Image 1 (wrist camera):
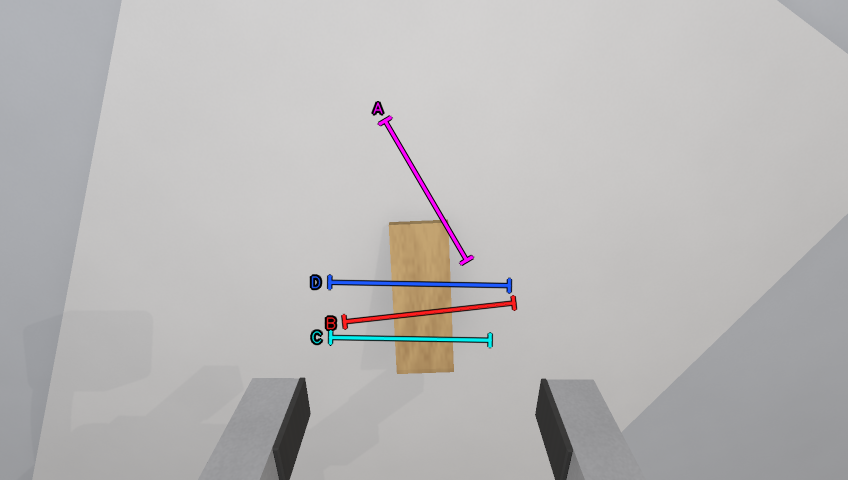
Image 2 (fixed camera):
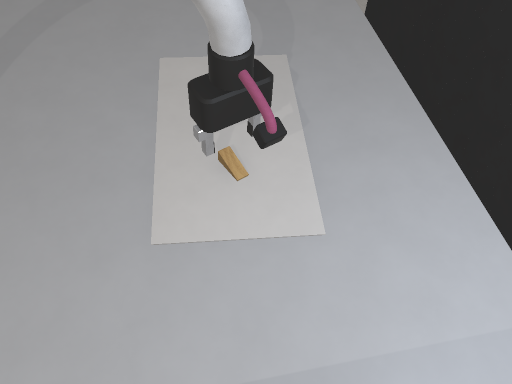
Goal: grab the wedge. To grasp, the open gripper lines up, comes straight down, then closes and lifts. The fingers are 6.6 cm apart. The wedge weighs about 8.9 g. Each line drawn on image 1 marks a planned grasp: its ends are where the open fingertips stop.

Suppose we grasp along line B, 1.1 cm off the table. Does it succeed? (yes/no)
yes
